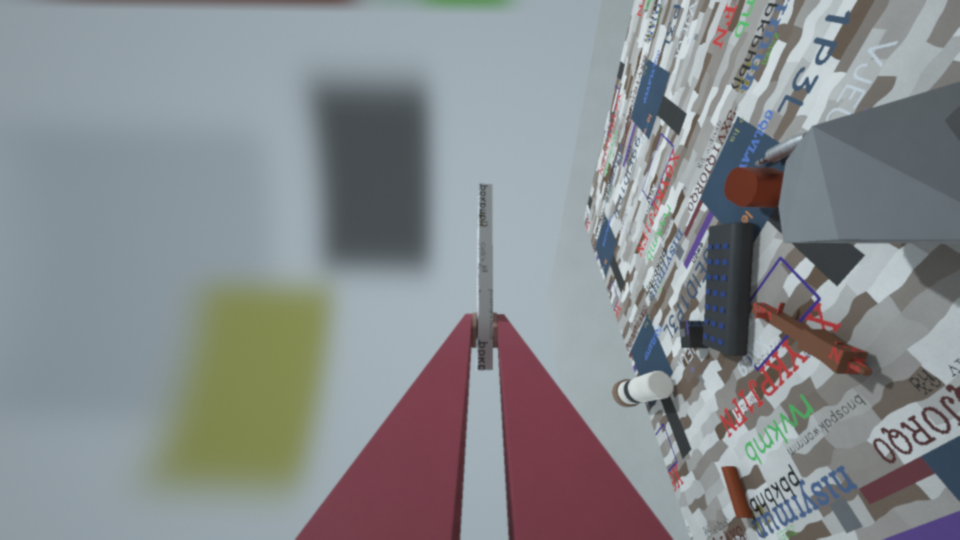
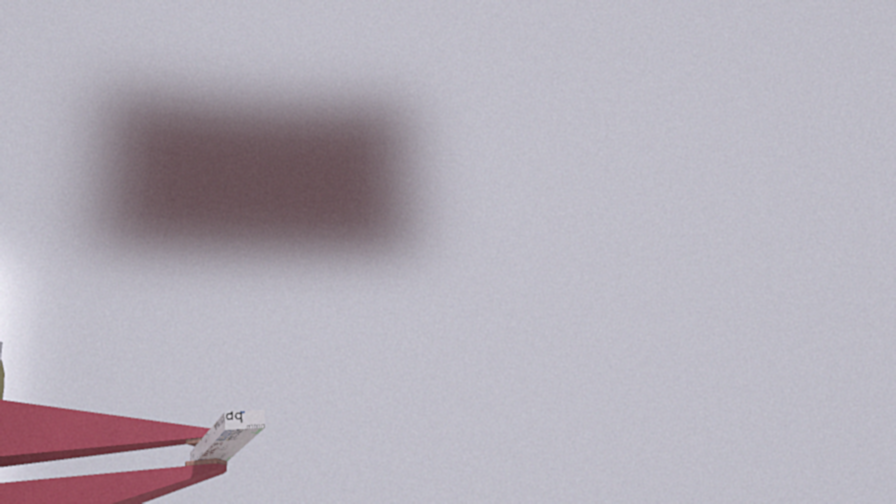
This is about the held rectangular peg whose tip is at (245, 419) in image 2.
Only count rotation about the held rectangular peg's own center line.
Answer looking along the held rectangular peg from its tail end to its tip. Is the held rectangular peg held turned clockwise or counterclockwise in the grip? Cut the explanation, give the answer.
Clockwise
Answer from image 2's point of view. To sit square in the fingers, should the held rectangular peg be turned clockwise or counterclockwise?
Clockwise
